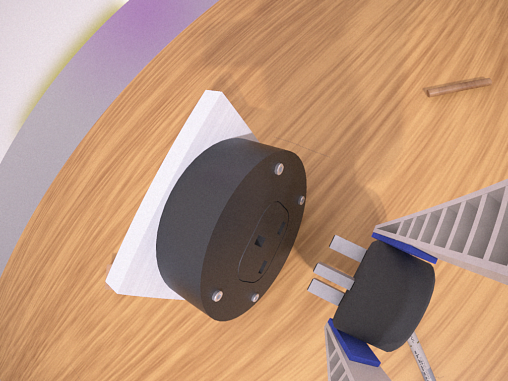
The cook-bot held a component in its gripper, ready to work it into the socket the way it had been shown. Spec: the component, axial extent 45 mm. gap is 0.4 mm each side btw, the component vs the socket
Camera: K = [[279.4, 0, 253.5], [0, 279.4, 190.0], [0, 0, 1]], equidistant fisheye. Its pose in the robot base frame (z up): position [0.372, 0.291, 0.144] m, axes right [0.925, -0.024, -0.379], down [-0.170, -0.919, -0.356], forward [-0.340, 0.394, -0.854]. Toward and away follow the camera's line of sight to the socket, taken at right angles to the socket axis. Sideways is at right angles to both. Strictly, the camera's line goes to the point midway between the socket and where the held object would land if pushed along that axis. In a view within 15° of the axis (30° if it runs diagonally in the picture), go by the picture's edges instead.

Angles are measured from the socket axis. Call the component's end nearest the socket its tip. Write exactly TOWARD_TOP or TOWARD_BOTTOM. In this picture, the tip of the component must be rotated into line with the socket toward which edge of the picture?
TOWARD_BOTTOM
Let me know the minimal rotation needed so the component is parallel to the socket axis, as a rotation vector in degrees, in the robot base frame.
[-4, -6, 3]
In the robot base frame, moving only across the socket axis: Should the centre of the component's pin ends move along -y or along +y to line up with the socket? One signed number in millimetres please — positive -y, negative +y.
1.0
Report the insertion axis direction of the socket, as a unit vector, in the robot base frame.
[-0.87, 0.49, 0.00]
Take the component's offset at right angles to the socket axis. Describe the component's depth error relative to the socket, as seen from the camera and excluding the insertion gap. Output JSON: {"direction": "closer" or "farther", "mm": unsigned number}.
{"direction": "closer", "mm": 5.0}
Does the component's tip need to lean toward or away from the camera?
It needs to lean away from the camera.
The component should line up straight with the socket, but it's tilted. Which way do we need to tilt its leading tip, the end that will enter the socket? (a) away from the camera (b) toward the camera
a
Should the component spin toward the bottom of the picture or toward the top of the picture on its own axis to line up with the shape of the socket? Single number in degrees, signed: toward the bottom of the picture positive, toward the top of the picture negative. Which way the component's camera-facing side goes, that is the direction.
-10
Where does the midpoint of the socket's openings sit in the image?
(265, 244)
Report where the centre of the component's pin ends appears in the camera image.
(318, 264)
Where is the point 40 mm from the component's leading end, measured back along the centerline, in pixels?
(401, 304)
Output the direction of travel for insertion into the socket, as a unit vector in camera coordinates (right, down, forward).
[-0.82, -0.30, 0.49]
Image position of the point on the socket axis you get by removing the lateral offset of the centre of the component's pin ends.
(319, 268)
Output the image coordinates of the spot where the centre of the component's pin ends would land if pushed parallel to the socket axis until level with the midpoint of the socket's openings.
(263, 239)
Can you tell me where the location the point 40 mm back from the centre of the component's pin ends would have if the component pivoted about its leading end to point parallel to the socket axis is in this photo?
(405, 300)
